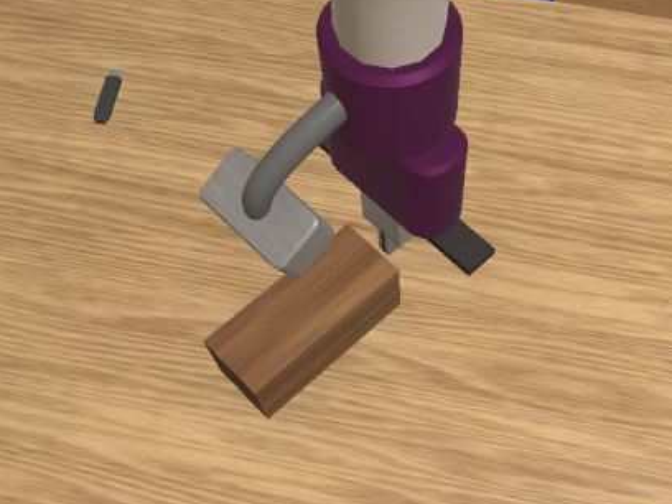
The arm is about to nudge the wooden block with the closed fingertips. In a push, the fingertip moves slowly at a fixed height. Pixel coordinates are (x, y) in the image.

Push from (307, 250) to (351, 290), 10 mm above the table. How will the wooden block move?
It slides, and turns clockwise by about 30° (seen from above).
